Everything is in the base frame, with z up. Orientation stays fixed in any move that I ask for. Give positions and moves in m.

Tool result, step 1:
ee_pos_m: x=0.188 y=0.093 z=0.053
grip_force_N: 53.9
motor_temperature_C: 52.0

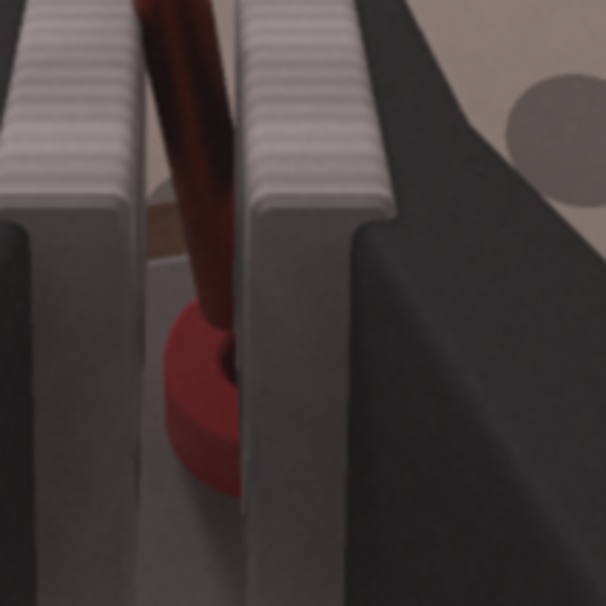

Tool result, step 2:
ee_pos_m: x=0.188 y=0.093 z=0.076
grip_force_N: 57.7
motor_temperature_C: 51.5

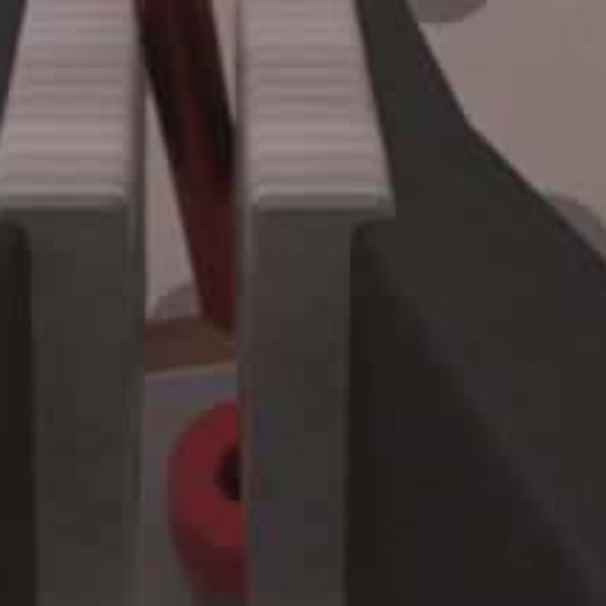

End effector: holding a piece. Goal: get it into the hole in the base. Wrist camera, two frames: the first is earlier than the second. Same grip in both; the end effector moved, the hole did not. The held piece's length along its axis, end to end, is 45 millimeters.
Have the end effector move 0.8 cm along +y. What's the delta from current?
x=0.000 y=0.008 z=0.000
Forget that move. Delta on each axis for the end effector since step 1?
x=0.000 y=0.000 z=0.023
